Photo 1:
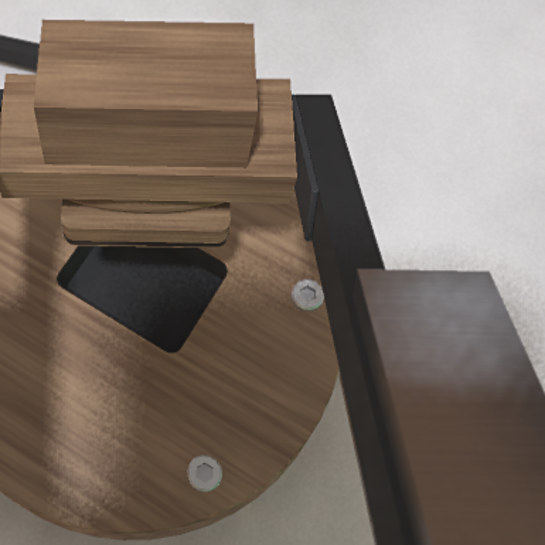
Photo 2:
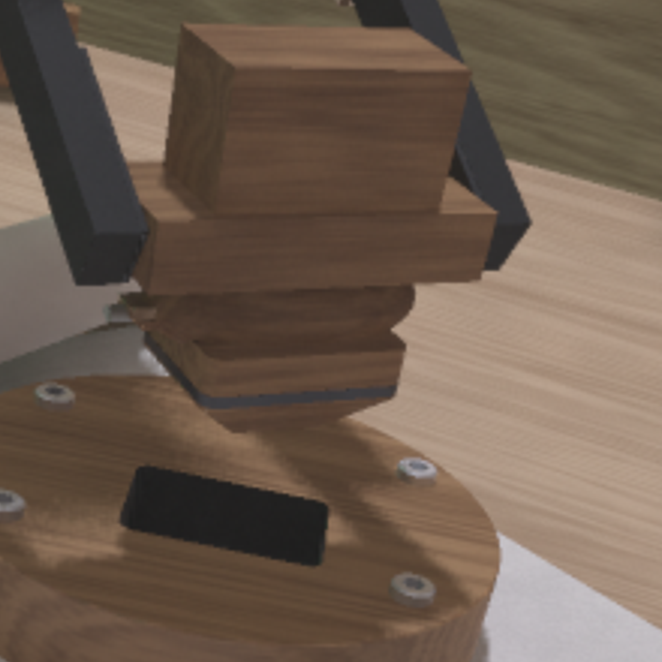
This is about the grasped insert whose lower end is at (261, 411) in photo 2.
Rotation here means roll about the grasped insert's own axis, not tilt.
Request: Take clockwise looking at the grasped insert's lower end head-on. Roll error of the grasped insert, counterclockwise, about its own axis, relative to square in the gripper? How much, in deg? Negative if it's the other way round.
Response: 0.0
